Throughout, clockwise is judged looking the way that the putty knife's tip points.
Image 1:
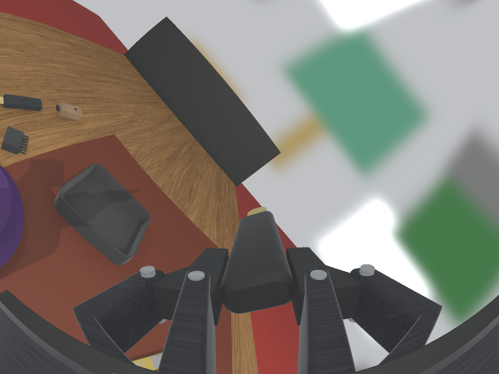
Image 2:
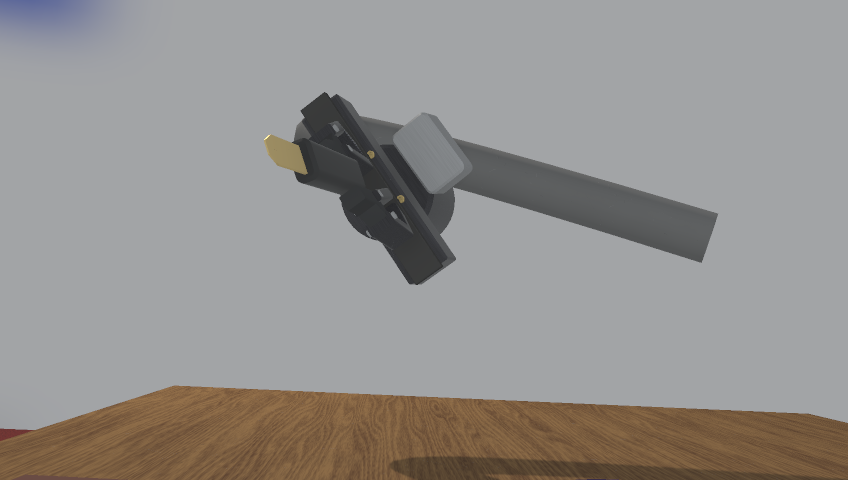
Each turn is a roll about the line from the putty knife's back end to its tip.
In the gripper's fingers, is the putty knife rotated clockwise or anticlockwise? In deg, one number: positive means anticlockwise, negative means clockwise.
16

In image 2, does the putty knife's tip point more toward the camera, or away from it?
toward

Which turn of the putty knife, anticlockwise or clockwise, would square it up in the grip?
clockwise
